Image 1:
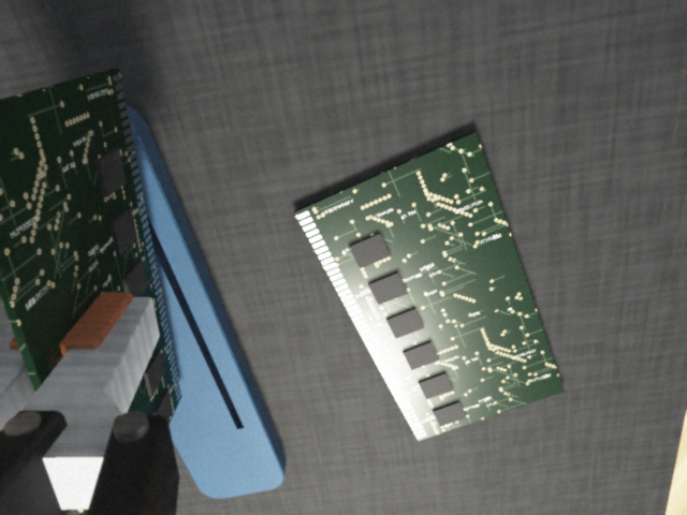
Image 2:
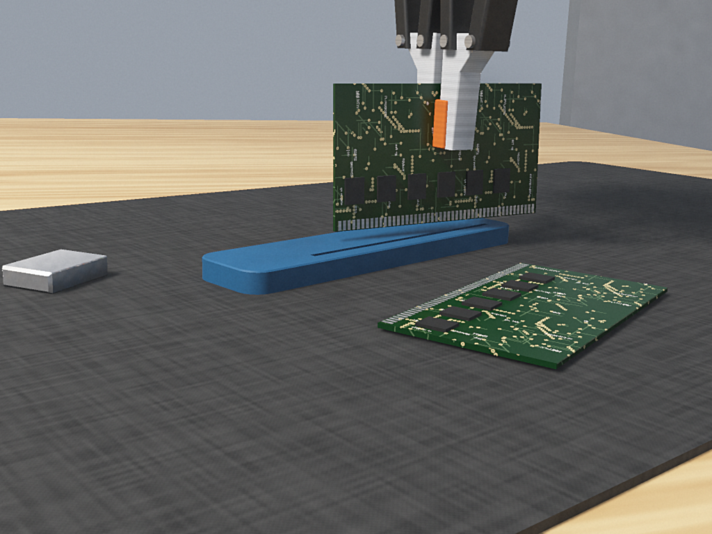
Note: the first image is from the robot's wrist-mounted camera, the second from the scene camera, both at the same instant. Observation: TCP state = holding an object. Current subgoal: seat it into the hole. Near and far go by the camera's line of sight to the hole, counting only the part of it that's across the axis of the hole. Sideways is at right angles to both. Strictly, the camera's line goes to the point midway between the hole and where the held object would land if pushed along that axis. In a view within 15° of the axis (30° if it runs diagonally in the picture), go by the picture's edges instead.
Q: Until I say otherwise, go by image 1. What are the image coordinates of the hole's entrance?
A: (186, 309)

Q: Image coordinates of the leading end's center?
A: (152, 259)

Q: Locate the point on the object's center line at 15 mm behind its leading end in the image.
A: (130, 287)

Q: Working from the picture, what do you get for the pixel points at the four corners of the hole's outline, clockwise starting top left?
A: (111, 157), (120, 155), (242, 424), (235, 425)

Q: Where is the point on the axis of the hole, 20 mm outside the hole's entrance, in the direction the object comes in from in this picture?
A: (165, 351)

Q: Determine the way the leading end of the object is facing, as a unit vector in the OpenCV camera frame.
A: [0.02, -0.46, 0.89]

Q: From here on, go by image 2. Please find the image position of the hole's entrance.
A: (408, 238)

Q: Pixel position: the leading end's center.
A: (441, 221)

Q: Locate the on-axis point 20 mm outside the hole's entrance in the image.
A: (410, 186)

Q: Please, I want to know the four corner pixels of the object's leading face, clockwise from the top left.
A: (338, 230), (528, 213), (531, 213), (341, 231)

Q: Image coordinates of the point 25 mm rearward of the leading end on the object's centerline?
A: (442, 158)

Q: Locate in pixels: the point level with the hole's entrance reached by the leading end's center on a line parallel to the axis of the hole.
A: (440, 231)

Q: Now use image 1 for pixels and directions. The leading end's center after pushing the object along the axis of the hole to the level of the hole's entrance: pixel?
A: (157, 252)

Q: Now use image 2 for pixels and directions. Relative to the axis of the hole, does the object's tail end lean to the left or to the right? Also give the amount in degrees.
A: left, 1.7 degrees

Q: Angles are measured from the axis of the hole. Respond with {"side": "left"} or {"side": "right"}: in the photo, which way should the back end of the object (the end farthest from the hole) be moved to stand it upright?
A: {"side": "right"}

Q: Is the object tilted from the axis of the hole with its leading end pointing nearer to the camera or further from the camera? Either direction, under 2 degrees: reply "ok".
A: ok

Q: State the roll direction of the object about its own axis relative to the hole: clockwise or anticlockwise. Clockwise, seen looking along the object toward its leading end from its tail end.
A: clockwise

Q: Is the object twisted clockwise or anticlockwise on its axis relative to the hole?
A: clockwise

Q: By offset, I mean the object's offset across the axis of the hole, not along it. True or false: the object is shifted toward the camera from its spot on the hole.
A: False

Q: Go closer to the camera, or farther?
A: Closer.

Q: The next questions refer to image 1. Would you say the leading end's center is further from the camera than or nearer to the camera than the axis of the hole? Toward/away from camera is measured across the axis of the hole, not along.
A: nearer

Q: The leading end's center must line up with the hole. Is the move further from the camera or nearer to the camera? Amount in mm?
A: further, 13.0 mm

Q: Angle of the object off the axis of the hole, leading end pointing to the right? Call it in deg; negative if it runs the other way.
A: +1.5

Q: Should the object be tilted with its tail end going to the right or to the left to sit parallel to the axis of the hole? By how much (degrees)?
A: right, 1.5 degrees

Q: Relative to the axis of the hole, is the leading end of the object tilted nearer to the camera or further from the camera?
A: nearer
